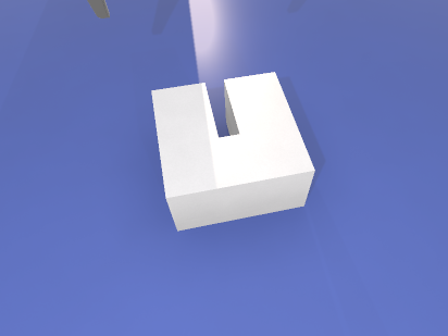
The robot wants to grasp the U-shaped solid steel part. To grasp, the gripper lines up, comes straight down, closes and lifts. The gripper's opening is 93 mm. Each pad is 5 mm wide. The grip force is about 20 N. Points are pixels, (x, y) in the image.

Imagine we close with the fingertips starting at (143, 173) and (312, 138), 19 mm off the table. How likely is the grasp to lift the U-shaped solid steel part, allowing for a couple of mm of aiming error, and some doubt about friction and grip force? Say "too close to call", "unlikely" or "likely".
likely
